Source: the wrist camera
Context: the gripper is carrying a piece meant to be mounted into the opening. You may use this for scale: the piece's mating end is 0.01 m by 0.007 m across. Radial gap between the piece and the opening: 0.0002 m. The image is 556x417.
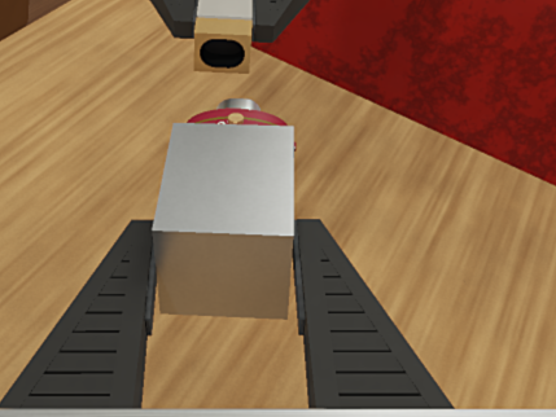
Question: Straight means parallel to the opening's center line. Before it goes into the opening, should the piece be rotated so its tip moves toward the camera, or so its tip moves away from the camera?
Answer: It should be rotated so its tip moves away from the camera.

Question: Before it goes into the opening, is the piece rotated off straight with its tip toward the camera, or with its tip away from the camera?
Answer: It's rotated with its tip toward the camera.

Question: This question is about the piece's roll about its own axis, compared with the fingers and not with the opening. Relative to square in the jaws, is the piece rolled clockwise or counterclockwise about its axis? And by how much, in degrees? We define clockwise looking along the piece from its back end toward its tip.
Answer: 0.0°

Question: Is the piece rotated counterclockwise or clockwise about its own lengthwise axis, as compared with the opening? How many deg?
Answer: 2.5° counterclockwise

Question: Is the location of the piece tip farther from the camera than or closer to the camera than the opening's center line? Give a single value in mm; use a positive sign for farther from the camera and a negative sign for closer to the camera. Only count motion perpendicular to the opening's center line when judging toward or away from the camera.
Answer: 8.0

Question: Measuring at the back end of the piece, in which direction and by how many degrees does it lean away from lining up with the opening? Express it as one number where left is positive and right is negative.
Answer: +1.6°

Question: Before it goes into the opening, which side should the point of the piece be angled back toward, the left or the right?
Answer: It should be angled back toward the left.
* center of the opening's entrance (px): (222, 53)
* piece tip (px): (238, 111)
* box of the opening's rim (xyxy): [199, 38, 244, 68]
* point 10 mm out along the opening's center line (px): (220, 75)
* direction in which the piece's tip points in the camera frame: [0.07, -0.67, 0.74]
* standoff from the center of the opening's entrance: 11.2 mm
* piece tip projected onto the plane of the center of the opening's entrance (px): (239, 85)
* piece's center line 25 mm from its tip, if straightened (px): (235, 178)
